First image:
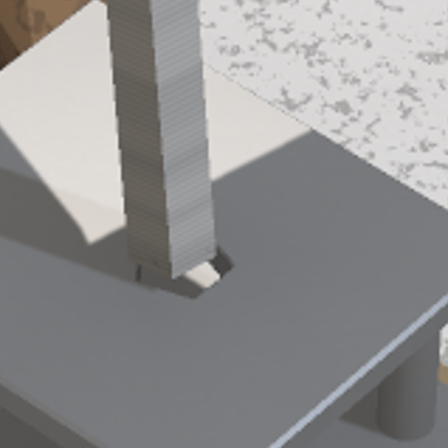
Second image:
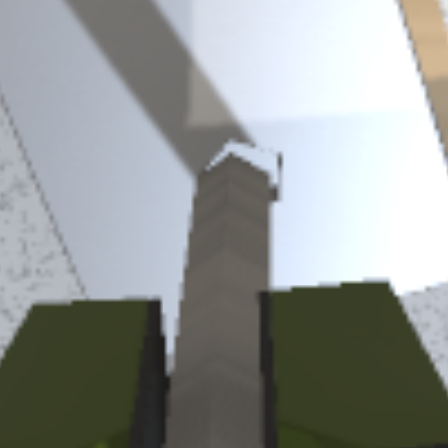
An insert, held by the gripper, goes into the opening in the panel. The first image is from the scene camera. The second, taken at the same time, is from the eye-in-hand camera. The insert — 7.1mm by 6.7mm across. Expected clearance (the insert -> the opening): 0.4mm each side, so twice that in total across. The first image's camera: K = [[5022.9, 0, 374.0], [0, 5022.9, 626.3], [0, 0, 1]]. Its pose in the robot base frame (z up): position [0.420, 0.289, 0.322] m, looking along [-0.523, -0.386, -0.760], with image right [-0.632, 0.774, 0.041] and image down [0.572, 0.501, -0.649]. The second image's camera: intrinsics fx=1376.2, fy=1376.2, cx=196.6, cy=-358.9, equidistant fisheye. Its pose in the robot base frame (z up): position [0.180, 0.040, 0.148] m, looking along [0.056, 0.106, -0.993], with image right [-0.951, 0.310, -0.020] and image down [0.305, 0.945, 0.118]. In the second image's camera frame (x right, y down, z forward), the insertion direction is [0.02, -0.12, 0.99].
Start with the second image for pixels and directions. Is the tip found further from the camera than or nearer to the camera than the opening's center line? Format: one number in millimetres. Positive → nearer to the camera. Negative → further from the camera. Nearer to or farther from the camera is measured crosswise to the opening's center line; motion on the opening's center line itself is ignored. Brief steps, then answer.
The second image: tip at [234, 184], opening at [243, 177]
The first image: tip at [172, 253], opening at [181, 261]
Let g be the gap along the axis, d the offset away from the second image's camera, and s the offset to the right in the second image
s ≈ -0.9 mm
In the second image it looks 0.7 mm out along the axis: 0.49 g + 0.87 d + 0.01 s = 0.7
In the first image it looks 0.6 mm out along the axis: 0.7 g - 0.59 d + 0.39 s = 0.6
Solving: g = 1.4 mm, d = 0.0 mm
So: 0.0
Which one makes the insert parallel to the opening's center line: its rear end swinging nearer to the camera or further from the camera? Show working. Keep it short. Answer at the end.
Tip at [234, 184]
30 mm back along its center line: [224, 343]
If it were straight, that would be at [235, 370]
The difference has a component of 26.0 px nearer to the camera
At about 10.16 px/mm, that's 26.0 / 10.16 = 2.6 mm
Its rear end leans asin(2.6 / 30) = 5° that way, so its tip points further from the camera
So: Further
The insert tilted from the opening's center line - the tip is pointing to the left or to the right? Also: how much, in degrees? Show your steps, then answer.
Tip at [234, 184]
30 mm back along its center line: [224, 343]
If it were straight, that would be at [235, 370]
The difference has a component of 10.9 px to the left
At about 13.24 px/mm, that's 10.9 / 13.24 = 0.8 mm
Its rear end leans asin(0.8 / 30) = 2° that way, so its tip points to the right
So: Right, 2°
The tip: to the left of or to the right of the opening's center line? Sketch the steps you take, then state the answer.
Tip at [234, 184], opening at [243, 177]
Gap along the axis ≈ 1.4 mm
Pushed straight in, it lands at [234, 177]
Its miss has a component of 9.2 px to the left
Scale that way ≈ 10.39 px/mm
Offset = 9.2 / 10.39 = 0.9 mm
So: Left
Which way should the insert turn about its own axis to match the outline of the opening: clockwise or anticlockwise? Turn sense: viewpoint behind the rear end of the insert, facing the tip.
Anticlockwise
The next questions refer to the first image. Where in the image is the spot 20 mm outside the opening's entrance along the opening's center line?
[184, 81]
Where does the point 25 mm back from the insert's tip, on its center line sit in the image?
[153, 13]
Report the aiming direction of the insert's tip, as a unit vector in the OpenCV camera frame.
[0.03, 0.69, 0.72]
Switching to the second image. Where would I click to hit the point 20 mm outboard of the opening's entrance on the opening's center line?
[245, 290]
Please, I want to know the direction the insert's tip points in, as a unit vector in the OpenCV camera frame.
[0.05, -0.03, 1.00]
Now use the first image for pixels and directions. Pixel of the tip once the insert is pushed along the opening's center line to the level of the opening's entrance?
[172, 265]
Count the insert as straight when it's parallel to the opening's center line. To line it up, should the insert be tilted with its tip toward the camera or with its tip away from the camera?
Tilt it 3° with its tip away from the camera.
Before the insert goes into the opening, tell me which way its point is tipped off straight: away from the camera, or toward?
Toward
